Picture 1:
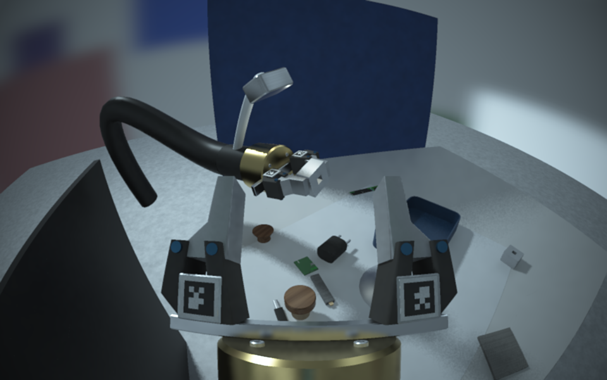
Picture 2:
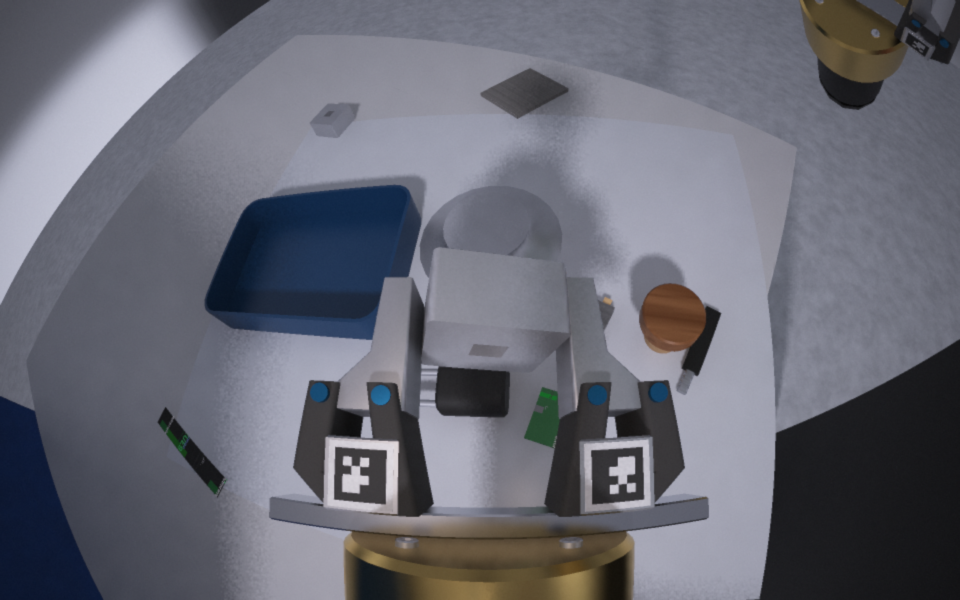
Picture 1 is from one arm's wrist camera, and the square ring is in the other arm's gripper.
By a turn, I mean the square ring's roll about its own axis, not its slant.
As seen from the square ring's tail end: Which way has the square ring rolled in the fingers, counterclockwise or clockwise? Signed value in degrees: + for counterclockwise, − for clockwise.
-12
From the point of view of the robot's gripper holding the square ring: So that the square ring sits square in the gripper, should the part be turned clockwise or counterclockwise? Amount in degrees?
counterclockwise, 12 deg
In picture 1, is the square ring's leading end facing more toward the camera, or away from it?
toward
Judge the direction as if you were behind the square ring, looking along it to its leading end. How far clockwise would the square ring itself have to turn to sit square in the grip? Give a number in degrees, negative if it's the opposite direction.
-12
